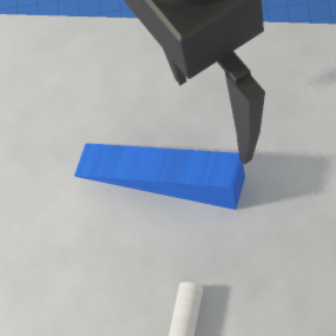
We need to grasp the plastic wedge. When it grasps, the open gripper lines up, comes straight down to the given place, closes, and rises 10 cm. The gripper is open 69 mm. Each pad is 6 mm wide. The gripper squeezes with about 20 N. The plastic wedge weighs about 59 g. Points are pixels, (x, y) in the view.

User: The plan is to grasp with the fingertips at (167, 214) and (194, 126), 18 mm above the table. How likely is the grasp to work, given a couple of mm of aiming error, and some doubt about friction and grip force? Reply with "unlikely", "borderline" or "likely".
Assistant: likely
